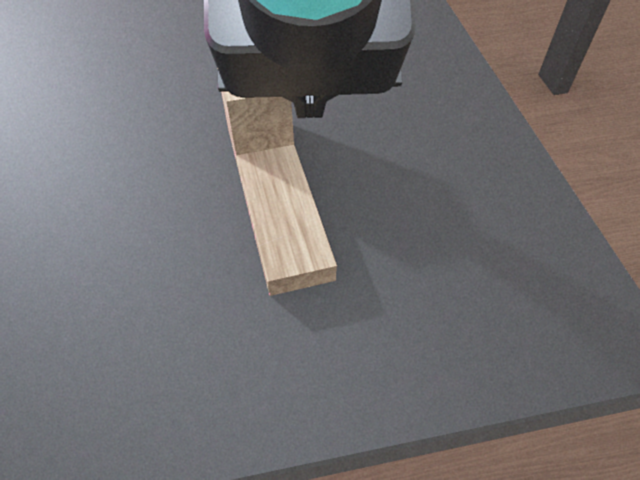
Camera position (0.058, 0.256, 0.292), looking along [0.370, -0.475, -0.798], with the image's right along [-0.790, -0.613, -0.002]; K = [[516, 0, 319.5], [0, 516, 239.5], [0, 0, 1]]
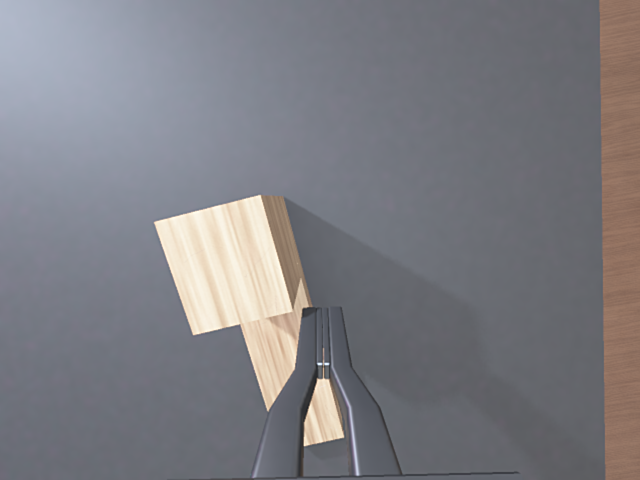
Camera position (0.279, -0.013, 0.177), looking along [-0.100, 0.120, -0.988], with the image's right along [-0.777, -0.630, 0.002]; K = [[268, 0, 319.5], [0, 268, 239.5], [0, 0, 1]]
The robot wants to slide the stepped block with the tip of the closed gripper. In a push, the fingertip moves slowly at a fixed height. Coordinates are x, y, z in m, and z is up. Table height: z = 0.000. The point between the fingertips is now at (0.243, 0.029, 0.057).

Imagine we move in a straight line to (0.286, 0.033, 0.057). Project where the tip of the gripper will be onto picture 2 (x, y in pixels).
(246, 266)

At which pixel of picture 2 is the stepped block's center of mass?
(265, 298)

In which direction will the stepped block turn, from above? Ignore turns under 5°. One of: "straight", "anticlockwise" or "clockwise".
anticlockwise
